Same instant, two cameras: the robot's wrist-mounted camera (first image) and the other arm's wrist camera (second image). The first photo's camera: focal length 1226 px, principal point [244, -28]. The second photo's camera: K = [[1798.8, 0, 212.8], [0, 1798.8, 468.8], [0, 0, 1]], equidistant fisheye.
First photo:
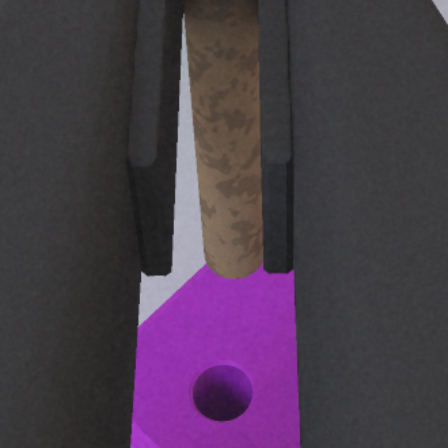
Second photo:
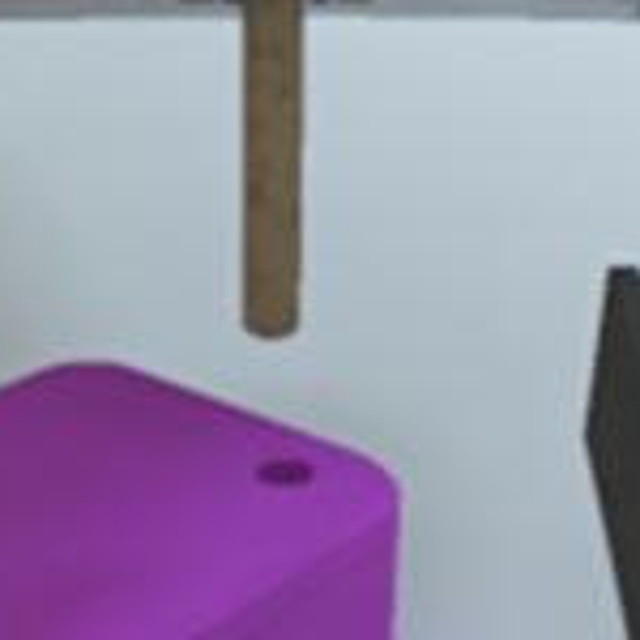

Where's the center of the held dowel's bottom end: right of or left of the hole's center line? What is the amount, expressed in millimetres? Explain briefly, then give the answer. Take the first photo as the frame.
Leading end at [234, 256], hole at [222, 390]
Gap along the axis ≈ 20.0 mm
Pushed straight in, it lands at [239, 351]
Its miss has a component of 19.9 px right
Scale that way ≈ 8.46 px/mm
Offset = 19.9 / 8.46 = 2.4 mm
=> right, 2.4 mm

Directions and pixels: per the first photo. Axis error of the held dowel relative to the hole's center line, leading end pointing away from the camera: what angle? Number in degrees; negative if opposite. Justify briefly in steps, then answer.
If it were straight, the held dowel would be seen about 34° from end-on
It's seen about 34° from end-on
Its top leans 34 - 34 = 0°
=> 0

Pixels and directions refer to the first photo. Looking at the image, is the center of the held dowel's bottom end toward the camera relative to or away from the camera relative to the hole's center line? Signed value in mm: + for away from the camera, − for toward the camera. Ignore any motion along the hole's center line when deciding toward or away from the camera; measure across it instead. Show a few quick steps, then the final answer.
The first photo: leading end at [234, 256], hole at [222, 390]
The second photo: leading end at [270, 331], hole at [284, 470]
Let g be the gap along the axis, d the offset away from the first photo's camera, and s the offset to the right in the first photo
s ≈ 2.4 mm
In the first photo it looks 13.6 mm out along the axis: 0.47 g + 0.88 d - 0.01 s = 13.6
In the second photo it looks 15.2 mm out along the axis: 0.88 g - 0.46 d - 0.06 s = 15.2
Solving: g = 20.0 mm, d = 4.8 mm
=> 4.8

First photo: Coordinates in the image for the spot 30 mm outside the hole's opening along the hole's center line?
[211, 243]

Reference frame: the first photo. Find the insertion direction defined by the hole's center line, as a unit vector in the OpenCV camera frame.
[0.03, 0.73, 0.69]

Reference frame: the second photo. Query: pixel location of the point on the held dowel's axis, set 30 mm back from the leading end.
[273, 66]

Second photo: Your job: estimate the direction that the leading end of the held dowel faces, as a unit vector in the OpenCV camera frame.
[0.00, 0.88, 0.47]

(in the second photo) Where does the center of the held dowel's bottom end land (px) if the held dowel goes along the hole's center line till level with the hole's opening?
[269, 491]

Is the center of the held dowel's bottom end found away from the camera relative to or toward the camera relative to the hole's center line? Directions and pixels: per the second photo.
toward

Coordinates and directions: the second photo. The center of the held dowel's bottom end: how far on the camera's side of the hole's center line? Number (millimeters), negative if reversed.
5.2
